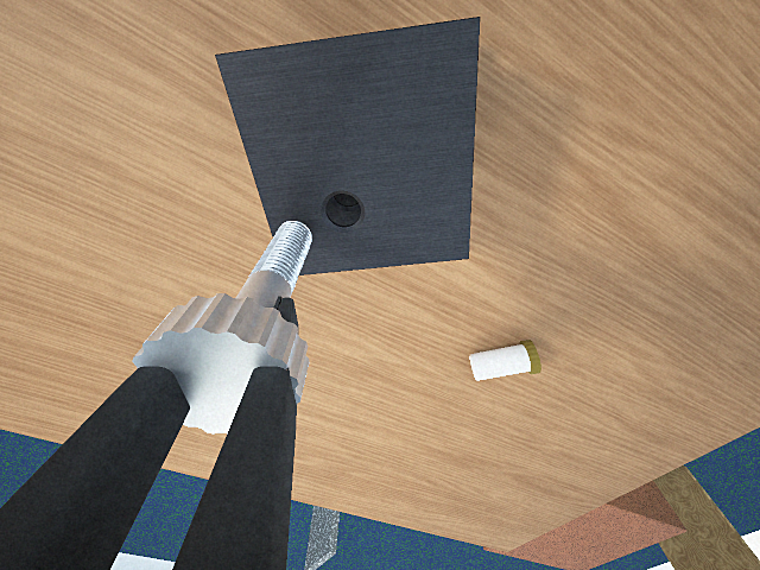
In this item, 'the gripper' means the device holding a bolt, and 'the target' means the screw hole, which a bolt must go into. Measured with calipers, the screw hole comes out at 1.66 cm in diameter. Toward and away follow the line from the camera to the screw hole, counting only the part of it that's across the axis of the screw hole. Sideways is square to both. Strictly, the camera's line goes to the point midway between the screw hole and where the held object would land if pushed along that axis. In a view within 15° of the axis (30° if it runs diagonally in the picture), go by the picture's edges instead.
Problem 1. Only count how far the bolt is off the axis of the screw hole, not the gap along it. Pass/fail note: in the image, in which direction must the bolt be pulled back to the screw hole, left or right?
Right

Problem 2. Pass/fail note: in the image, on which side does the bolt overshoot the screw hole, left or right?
Left

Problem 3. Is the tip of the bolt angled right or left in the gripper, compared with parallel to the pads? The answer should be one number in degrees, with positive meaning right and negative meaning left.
0

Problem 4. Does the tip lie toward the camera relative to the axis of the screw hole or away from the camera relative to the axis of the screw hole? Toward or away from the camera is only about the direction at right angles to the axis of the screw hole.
away
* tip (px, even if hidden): (295,235)
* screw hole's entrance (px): (342,212)
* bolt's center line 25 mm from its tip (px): (282,262)
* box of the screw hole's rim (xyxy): [325, 195, 360, 228]
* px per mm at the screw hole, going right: 2.2
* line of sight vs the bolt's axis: 28°
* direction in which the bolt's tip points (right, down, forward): [0.00, -0.54, 0.84]
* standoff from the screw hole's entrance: 7.3 mm
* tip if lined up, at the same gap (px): (341,218)
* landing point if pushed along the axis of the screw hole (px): (298,229)
